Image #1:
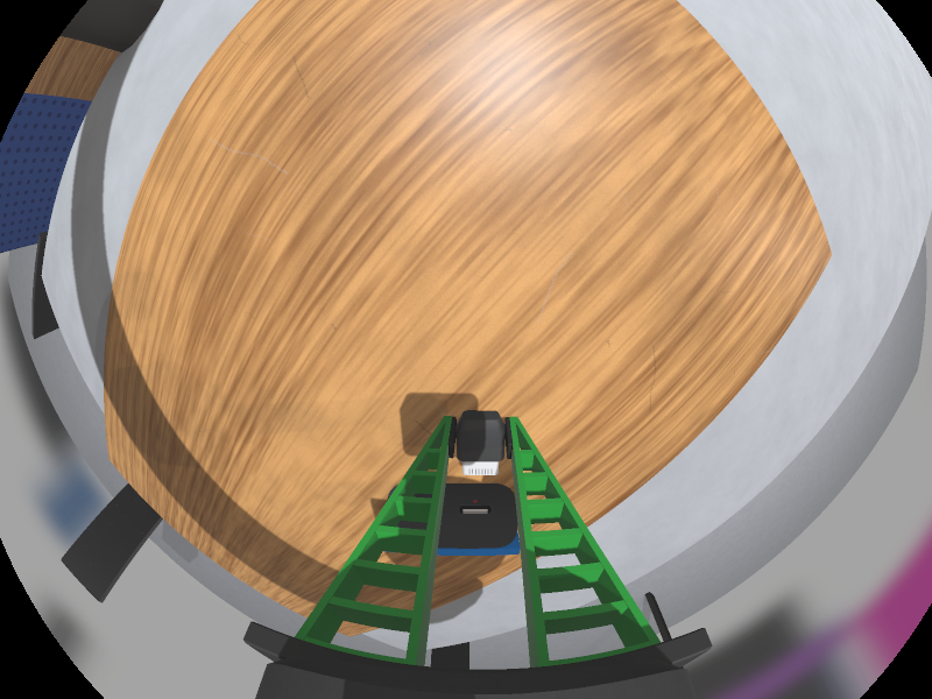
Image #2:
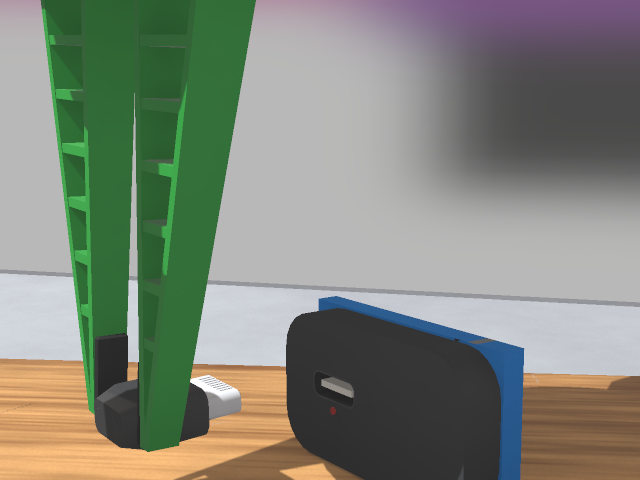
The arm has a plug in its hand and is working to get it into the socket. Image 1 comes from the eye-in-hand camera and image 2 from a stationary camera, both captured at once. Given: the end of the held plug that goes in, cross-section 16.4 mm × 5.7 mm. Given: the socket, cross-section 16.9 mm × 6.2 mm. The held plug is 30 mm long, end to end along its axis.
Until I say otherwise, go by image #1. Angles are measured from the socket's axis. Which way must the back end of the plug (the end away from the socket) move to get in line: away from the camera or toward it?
Toward it
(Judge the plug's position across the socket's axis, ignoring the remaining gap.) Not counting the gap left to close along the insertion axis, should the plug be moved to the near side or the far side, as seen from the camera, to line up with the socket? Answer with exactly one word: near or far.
far
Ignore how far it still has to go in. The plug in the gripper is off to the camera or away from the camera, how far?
To the camera, 4.2 mm.
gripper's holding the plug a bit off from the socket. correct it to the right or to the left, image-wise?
to the left
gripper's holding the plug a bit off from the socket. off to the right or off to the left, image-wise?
to the right
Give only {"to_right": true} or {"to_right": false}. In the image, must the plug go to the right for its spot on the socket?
{"to_right": false}
